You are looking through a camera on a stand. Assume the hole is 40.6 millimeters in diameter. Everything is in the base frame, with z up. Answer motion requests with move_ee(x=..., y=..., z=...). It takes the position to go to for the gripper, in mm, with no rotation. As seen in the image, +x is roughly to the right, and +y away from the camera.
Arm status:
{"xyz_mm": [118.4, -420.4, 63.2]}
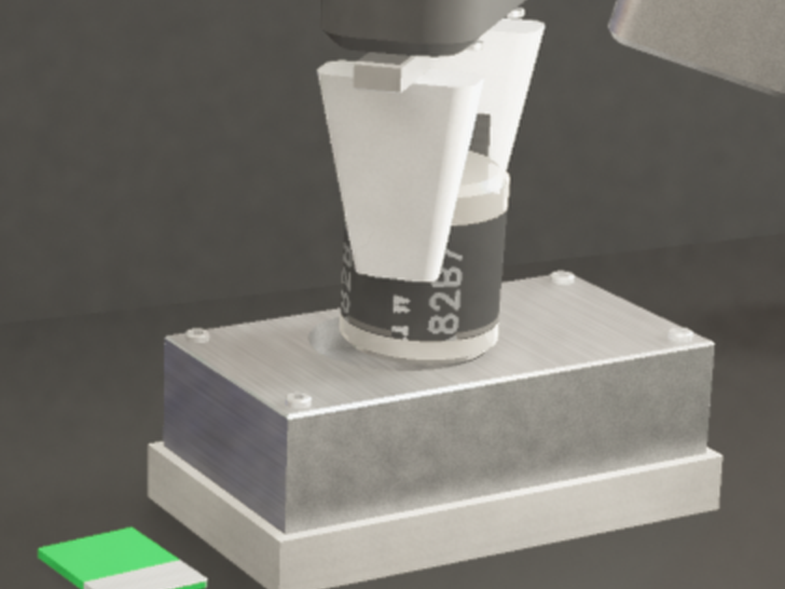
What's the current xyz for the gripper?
[118.4, -420.4, 63.2]
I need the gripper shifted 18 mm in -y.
move_ee(x=118.4, y=-438.4, z=63.2)
